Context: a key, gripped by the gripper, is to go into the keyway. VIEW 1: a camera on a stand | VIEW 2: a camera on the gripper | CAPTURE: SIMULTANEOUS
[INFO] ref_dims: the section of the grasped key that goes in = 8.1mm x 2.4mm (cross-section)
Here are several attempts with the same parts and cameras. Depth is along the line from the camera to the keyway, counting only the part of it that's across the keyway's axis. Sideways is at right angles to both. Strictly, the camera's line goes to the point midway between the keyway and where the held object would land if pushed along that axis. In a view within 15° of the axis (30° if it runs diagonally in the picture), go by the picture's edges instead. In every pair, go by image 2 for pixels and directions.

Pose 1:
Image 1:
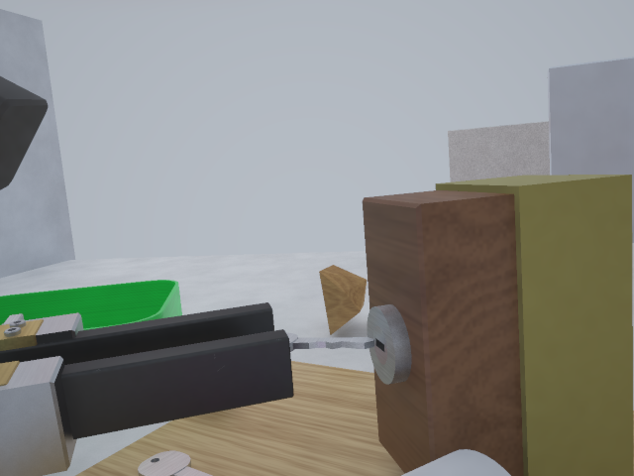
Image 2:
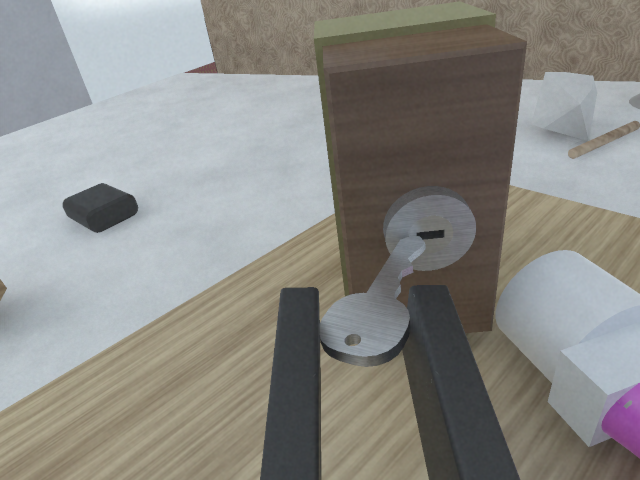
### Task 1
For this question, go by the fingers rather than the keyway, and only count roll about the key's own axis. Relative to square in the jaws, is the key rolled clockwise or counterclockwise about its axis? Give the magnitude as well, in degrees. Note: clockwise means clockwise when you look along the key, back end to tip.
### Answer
Counterclockwise, 10 degrees
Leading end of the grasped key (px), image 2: [416, 239]

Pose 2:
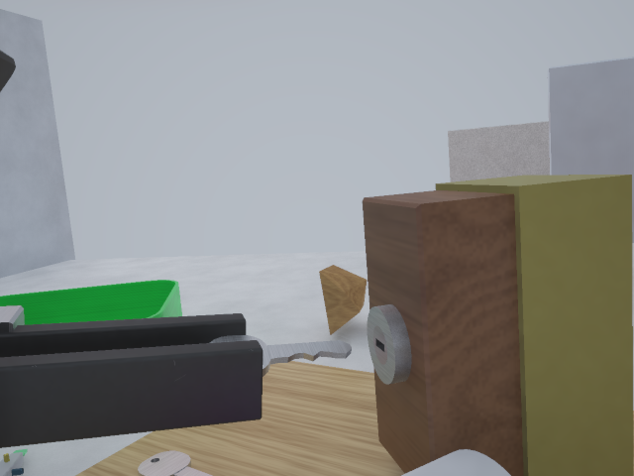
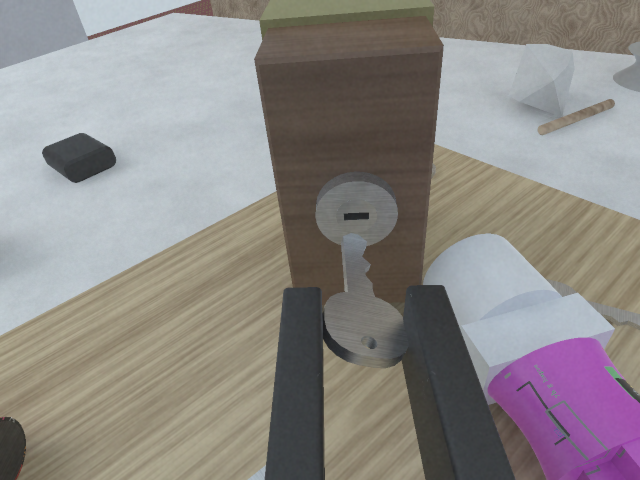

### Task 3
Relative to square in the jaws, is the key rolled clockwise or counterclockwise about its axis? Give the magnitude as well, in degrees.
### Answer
Clockwise, 16 degrees

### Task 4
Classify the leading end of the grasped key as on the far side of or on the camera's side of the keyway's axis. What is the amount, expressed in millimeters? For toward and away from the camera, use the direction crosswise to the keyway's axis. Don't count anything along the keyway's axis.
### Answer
0.0 mm

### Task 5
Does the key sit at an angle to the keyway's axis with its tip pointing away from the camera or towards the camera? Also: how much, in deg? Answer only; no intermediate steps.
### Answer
Away, 6 degrees
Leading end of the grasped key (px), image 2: [353, 236]

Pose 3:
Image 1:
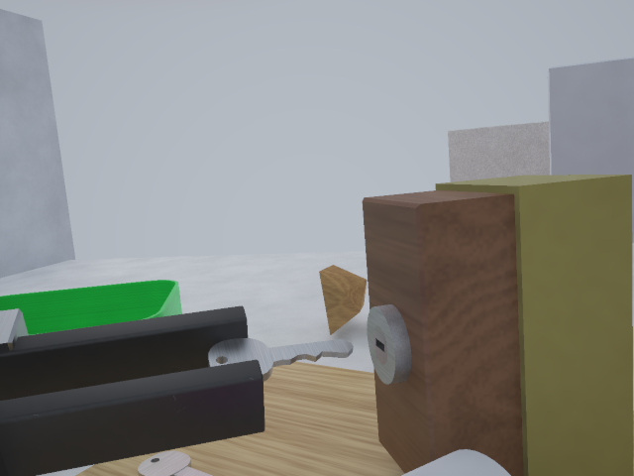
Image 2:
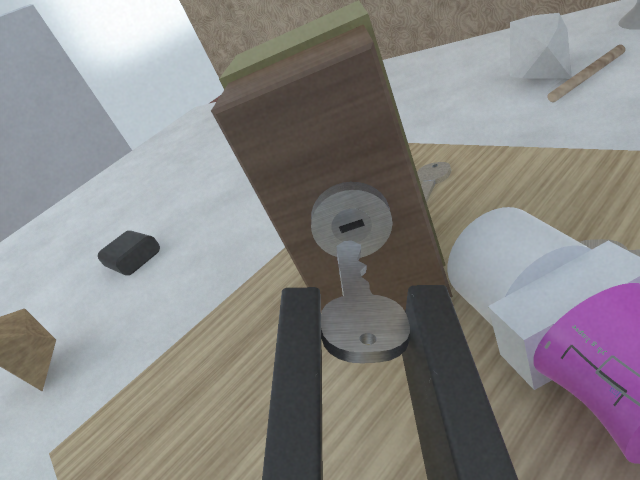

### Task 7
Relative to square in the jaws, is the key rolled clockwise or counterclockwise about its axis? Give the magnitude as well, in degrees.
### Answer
0 degrees

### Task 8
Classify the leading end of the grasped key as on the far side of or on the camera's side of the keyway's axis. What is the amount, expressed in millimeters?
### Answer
Far side, 0.2 mm

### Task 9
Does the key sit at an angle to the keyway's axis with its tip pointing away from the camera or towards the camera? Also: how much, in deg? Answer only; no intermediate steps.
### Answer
Away, 4 degrees
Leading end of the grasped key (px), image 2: [348, 243]

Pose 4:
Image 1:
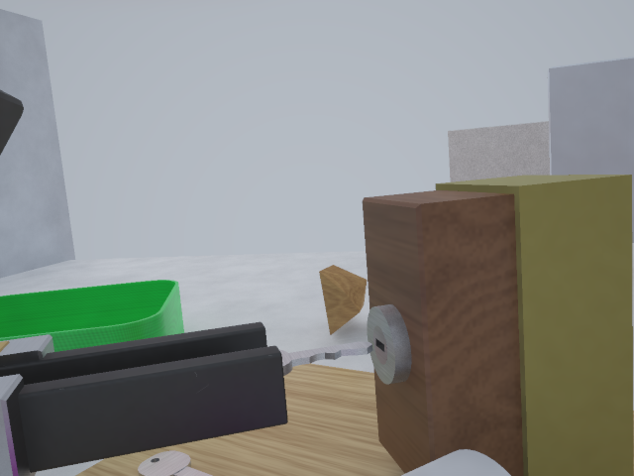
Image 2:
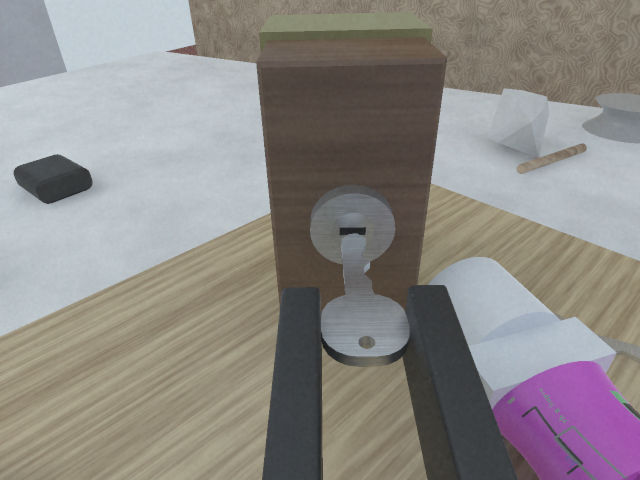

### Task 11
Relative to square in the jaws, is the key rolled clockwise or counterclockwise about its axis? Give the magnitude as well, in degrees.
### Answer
0 degrees

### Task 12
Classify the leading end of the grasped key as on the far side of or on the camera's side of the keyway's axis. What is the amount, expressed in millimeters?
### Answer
0.0 mm

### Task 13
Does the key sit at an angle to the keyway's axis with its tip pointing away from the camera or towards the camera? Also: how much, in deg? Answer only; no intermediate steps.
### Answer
0 degrees
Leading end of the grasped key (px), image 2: [353, 236]
